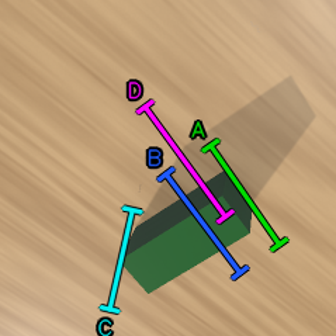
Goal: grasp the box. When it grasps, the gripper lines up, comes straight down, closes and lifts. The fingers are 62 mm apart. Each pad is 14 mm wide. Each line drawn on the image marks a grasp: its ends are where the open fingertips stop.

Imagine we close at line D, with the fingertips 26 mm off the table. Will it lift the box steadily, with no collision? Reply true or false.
false
